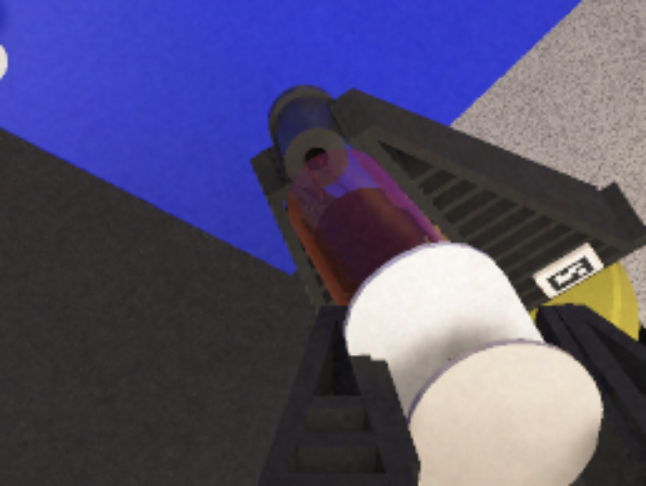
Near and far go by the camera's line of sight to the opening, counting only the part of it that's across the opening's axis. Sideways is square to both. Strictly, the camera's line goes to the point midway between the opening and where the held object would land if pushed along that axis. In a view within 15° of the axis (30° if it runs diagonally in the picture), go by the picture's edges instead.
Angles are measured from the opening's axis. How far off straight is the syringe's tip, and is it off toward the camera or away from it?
3°, away from the camera

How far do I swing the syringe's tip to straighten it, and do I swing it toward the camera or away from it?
3°, toward the camera

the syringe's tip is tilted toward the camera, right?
no

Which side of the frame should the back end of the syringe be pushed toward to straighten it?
Left
